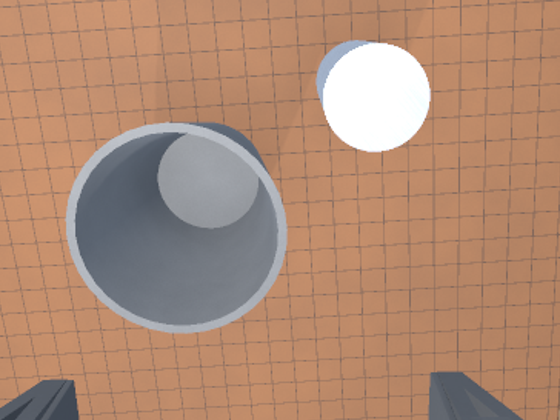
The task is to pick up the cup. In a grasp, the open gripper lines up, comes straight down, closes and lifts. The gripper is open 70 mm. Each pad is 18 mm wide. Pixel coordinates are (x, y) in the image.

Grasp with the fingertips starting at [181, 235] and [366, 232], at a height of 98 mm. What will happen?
The fingers miss it, and close on air.
